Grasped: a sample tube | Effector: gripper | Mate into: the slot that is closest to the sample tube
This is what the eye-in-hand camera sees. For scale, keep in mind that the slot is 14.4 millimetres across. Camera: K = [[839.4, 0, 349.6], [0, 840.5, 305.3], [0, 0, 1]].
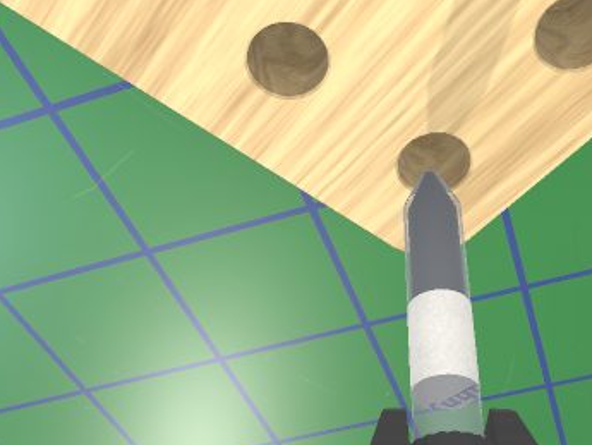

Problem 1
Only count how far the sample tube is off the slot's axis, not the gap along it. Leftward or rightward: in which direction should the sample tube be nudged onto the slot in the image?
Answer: Rightward
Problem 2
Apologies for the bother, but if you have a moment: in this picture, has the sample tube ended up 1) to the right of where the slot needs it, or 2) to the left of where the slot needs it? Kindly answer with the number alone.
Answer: 2
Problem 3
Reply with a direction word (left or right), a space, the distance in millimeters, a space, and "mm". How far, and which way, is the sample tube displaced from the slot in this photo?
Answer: left 1.2 mm
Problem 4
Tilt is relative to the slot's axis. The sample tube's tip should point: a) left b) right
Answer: a
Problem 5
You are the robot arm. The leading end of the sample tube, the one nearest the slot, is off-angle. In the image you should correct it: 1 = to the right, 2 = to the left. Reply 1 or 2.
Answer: 2
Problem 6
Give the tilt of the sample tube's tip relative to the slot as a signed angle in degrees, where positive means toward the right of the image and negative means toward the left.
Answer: +3°
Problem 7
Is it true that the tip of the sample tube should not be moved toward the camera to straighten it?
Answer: Yes
